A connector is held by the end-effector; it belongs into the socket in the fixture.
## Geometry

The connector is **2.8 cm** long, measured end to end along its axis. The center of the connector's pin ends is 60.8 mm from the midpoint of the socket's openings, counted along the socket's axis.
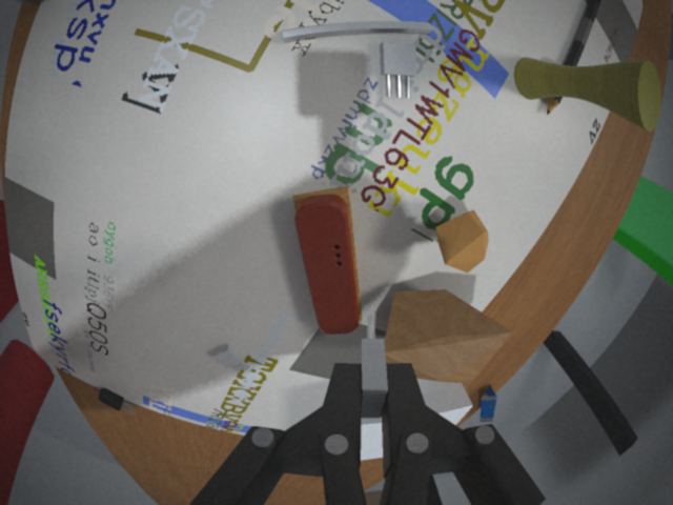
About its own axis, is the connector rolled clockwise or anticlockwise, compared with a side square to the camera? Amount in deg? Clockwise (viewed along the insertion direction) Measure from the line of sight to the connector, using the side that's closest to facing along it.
5° clockwise
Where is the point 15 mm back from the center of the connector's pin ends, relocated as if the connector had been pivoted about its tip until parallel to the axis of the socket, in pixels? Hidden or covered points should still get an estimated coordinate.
[371, 366]
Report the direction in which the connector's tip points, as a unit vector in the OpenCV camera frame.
[0.07, -0.54, 0.84]
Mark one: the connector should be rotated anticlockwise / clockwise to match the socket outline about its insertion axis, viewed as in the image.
anticlockwise
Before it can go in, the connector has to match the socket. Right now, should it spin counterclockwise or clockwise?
counterclockwise
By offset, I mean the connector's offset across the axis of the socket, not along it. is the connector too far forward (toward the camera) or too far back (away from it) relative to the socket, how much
too far forward, 10.8 mm
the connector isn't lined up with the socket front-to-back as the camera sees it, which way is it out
forward, toward the camera
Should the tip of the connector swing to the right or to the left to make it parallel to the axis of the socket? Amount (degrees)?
0°
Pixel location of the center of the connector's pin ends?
[369, 328]
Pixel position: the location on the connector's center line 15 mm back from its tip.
[371, 366]
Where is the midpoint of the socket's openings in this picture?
[337, 255]
